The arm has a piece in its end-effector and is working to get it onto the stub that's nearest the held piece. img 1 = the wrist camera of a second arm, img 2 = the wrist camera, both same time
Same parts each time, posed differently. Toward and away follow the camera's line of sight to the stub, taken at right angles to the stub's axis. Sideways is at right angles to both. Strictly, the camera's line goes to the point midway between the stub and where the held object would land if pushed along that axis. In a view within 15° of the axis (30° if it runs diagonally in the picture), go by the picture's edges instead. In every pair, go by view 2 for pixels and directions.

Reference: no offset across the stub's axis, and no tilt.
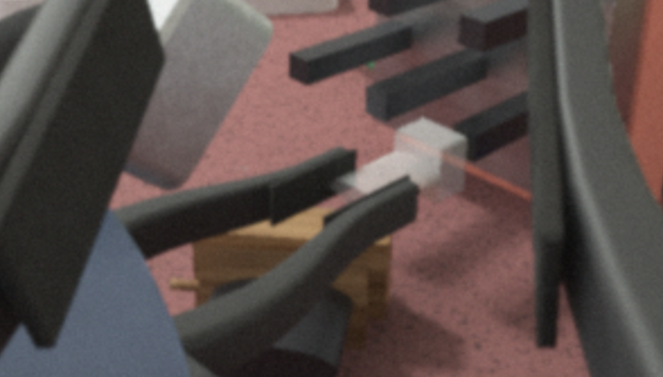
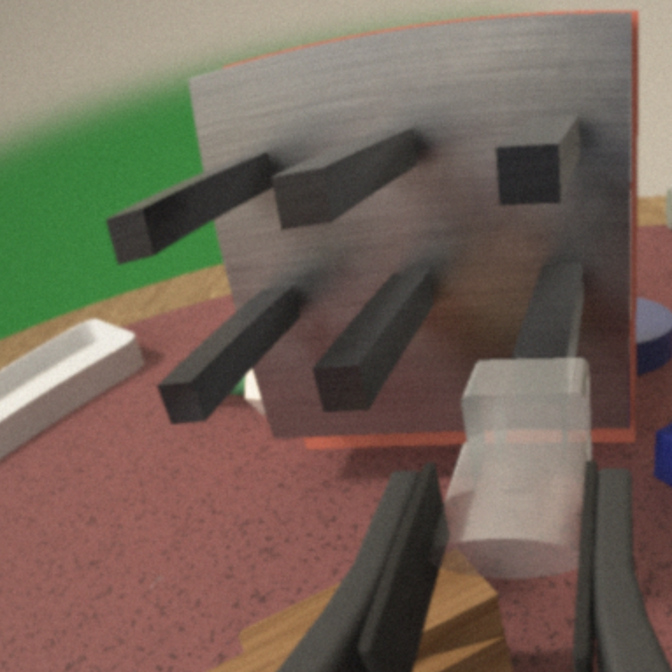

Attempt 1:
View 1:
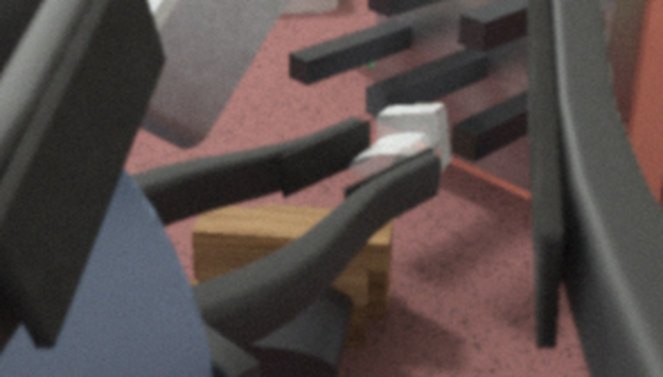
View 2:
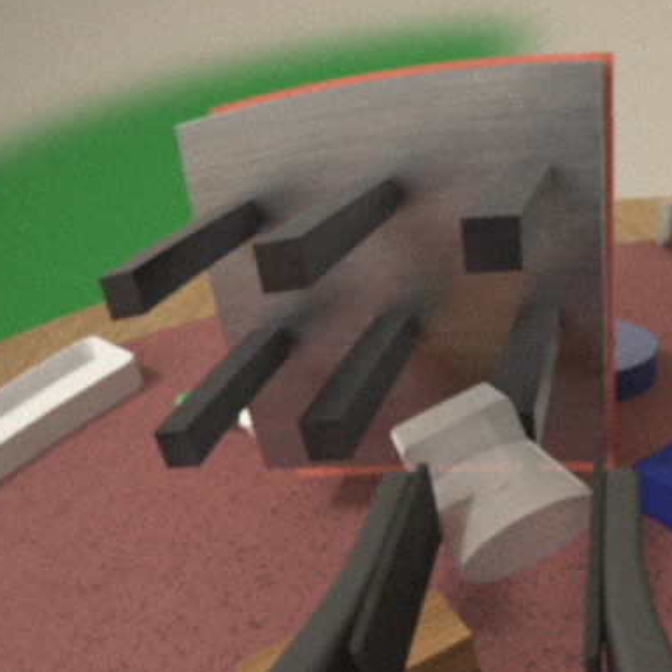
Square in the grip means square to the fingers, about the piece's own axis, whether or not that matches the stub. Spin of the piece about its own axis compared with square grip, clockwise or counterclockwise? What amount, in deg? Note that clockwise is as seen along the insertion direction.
counterclockwise, 19°

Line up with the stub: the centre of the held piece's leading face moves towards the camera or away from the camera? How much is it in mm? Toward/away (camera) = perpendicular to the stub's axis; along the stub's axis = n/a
away, 3 mm

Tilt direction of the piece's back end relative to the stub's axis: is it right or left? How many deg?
right, 20°
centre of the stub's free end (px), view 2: x=510, y=434
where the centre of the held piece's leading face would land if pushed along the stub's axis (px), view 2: x=473, y=410

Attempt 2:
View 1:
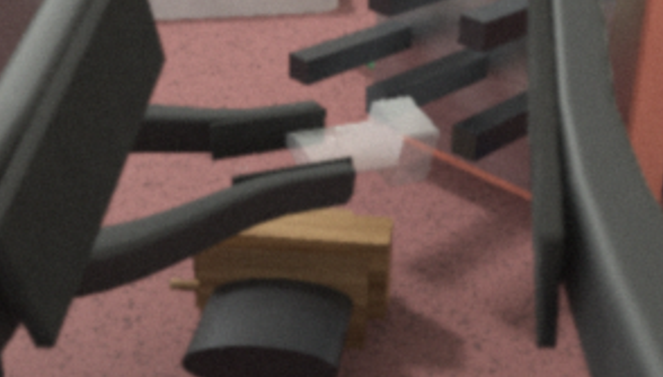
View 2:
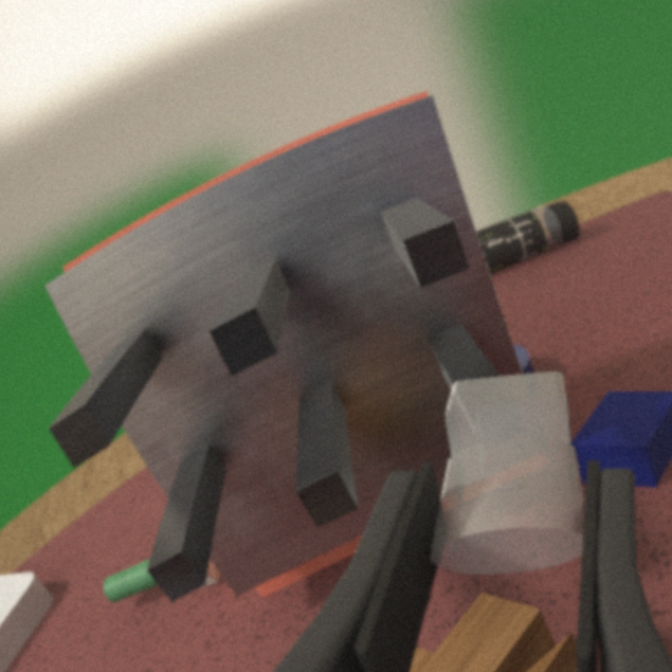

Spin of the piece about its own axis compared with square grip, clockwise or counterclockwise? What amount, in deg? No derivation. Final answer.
counterclockwise, 2°

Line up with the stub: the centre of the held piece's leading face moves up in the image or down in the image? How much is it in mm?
down, 9 mm

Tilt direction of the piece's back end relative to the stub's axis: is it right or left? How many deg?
left, 16°
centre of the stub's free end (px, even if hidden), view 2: x=497, y=422
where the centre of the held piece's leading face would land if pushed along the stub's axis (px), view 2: x=483, y=381

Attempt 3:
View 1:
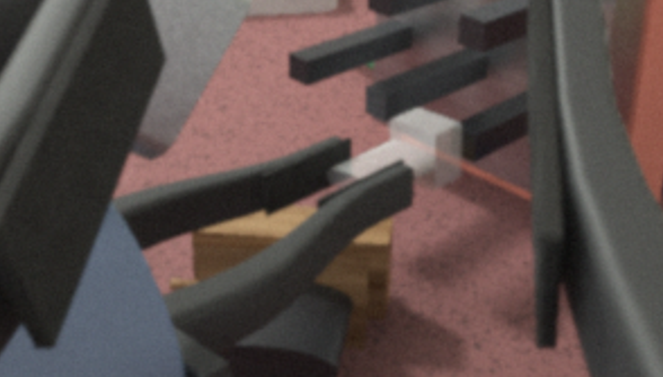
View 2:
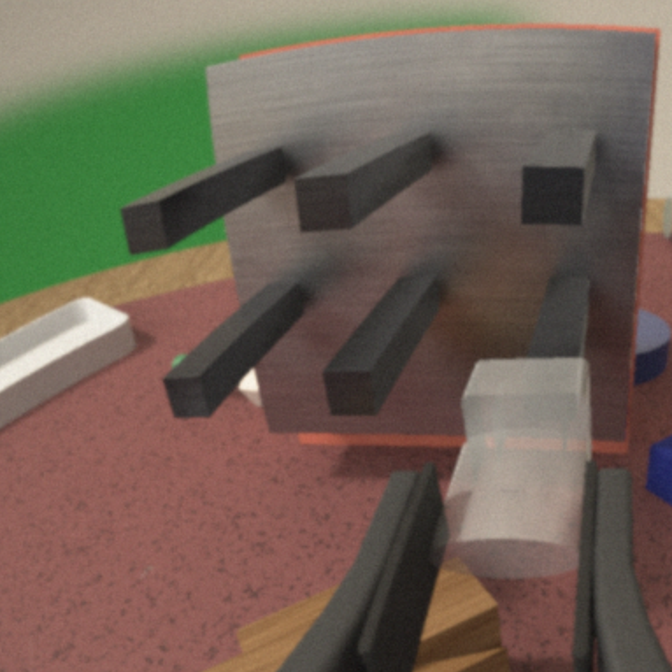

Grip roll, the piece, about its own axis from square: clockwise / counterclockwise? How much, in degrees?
0°

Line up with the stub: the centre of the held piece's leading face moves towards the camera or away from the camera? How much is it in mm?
away, 3 mm

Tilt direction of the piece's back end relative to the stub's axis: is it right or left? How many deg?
0°
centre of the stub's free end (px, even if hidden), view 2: x=549, y=397
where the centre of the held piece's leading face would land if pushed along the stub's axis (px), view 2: x=541, y=379

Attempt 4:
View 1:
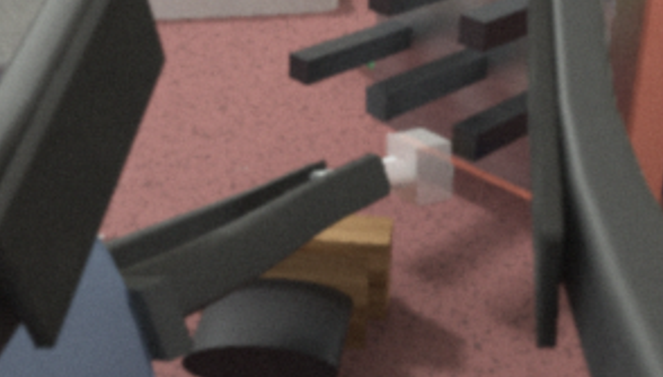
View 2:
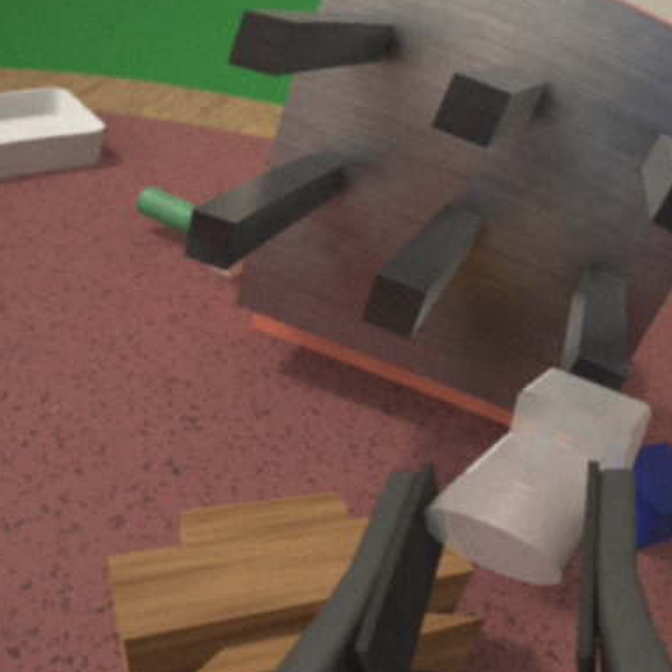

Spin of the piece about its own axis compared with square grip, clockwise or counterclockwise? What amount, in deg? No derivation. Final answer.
clockwise, 17°

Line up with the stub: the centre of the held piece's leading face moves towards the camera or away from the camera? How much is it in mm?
towards, 2 mm

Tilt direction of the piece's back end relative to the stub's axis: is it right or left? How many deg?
left, 17°
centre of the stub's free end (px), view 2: x=590, y=387
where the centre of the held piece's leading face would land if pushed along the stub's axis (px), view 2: x=589, y=396

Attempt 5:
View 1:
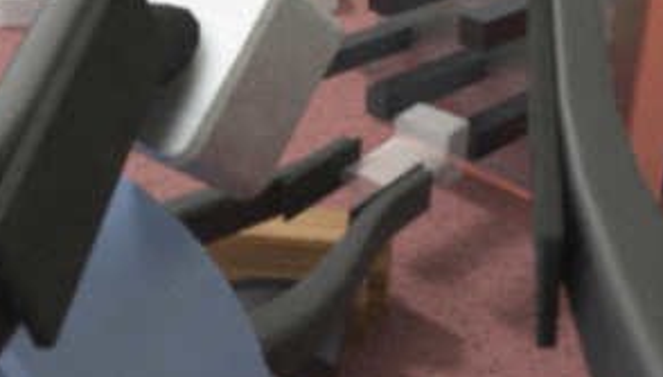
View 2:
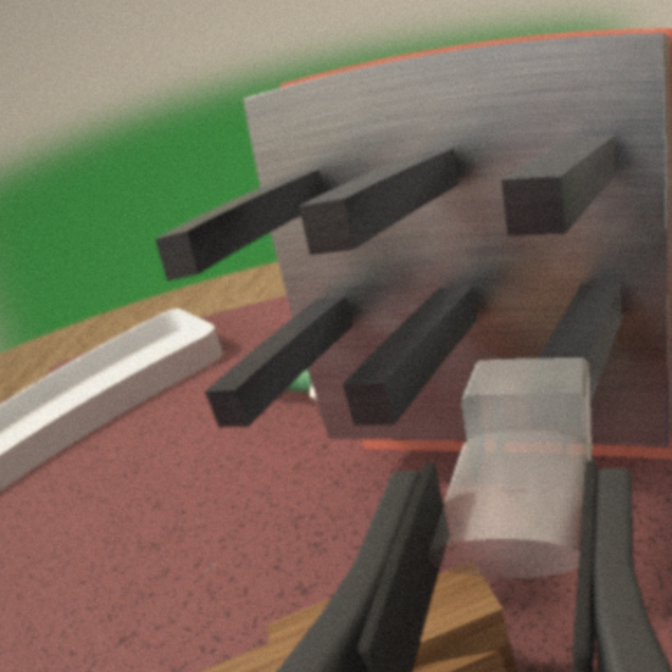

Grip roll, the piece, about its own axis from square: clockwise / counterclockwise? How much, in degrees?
0°

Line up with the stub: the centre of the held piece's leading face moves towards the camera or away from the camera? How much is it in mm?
away, 5 mm

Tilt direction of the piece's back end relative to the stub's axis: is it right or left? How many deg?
right, 7°
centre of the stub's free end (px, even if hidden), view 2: x=553, y=404
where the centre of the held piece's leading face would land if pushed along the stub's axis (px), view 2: x=549, y=378
